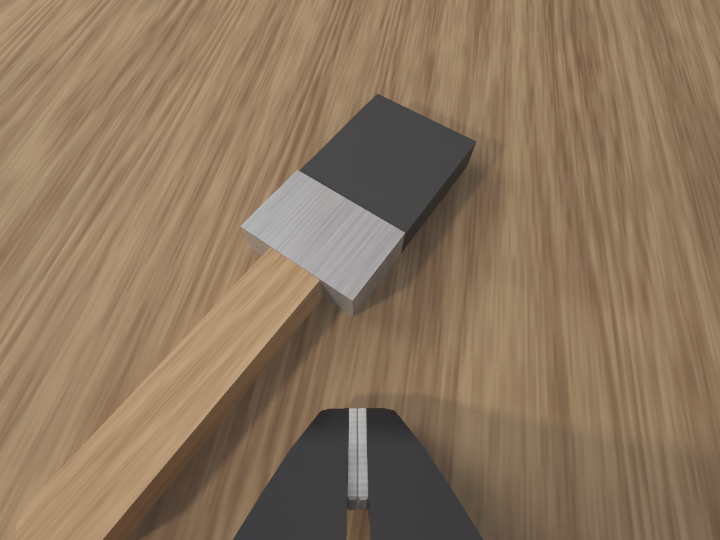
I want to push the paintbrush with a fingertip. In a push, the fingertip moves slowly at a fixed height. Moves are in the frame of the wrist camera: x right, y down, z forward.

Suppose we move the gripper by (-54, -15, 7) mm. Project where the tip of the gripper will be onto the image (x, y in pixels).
(160, 347)

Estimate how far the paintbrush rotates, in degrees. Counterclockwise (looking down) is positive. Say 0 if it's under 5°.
-22

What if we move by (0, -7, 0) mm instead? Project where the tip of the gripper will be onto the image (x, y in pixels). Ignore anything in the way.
(357, 384)

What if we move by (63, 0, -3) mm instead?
(613, 417)

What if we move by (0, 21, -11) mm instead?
(357, 523)
